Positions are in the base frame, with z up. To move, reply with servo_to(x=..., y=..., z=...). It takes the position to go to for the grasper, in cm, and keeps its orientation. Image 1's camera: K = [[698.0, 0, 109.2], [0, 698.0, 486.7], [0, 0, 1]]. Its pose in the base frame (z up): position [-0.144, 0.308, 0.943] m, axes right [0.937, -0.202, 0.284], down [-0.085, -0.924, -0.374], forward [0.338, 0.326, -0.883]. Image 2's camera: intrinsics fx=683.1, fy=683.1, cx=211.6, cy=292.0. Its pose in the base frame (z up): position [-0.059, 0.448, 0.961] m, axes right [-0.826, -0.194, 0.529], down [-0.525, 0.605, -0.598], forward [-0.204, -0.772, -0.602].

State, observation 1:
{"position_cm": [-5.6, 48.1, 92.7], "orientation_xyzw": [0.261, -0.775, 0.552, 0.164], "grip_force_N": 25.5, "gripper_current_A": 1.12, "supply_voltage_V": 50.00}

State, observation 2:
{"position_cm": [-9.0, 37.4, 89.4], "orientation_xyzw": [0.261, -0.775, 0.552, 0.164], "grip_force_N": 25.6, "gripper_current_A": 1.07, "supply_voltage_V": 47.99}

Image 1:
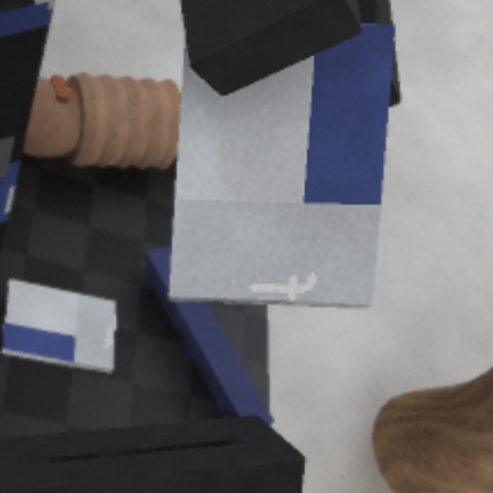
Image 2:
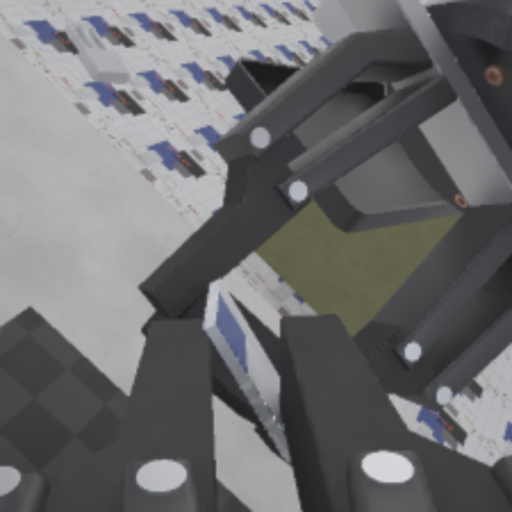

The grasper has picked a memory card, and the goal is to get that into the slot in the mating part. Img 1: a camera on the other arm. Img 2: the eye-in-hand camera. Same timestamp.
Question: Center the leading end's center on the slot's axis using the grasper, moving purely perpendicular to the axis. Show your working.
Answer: Now at [-9.0, 37.4, 89.4]
Move by [-1.5, 0.1, -0.3]
x: -9.0 - 1.5 = -10.5
y: 37.4 + 0.1 = 37.5
z: 89.4 - 0.3 = 89.1
So: servo_to(x=-10.5, y=37.5, z=89.1)
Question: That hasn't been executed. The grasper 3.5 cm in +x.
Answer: servo_to(x=-5.5, y=37.4, z=89.4)
